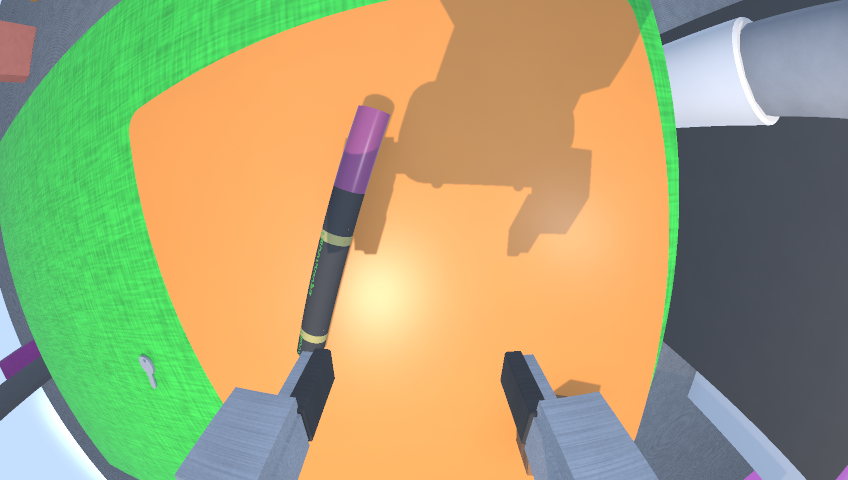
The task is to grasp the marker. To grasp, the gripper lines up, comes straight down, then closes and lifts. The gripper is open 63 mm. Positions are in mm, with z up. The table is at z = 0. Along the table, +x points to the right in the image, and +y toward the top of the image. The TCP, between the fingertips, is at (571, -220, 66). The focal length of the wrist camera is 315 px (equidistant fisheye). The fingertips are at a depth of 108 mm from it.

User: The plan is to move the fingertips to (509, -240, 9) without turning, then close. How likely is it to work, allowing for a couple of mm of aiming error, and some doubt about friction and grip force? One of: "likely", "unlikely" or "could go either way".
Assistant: could go either way

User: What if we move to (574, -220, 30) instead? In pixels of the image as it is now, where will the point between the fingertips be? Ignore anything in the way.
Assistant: (424, 322)

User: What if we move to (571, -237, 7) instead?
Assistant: (418, 329)

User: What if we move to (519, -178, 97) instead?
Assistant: (209, 293)

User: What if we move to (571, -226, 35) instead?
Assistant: (418, 339)

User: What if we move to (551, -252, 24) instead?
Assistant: (381, 369)

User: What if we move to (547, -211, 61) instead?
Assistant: (351, 340)

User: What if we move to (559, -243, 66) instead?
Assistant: (388, 411)

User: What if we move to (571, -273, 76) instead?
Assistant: (418, 473)
